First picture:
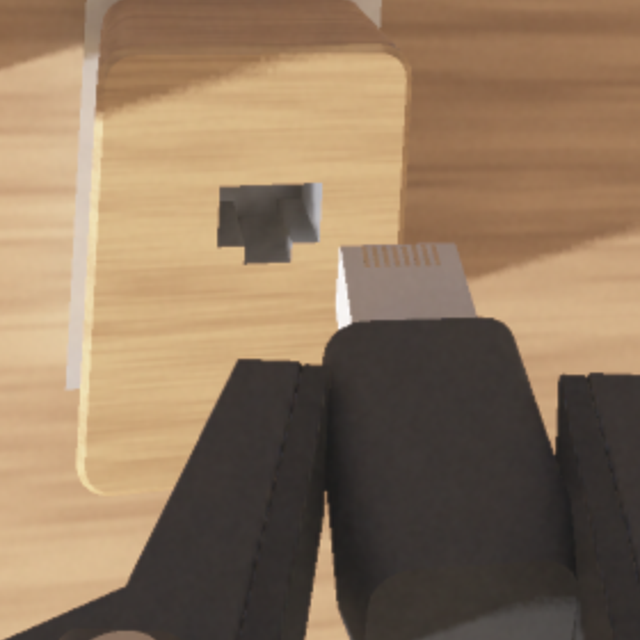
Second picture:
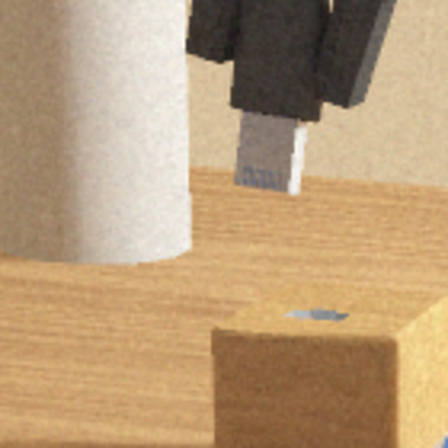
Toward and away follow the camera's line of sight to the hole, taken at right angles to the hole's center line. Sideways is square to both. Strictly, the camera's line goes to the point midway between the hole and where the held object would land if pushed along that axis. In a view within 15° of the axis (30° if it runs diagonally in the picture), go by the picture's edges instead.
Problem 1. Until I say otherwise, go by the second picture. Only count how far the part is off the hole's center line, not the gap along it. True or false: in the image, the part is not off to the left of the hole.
False
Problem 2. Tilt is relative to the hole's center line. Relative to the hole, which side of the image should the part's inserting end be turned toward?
Right
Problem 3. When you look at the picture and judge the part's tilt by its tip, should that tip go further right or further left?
The tip should go further right.
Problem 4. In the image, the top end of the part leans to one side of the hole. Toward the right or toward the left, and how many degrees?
Toward the right, 8°
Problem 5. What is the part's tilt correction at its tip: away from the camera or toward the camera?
The tip needs 9° away from the camera.
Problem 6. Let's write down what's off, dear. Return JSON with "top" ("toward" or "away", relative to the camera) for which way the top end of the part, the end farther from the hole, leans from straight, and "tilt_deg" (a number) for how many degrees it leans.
{"top": "away", "tilt_deg": 9}
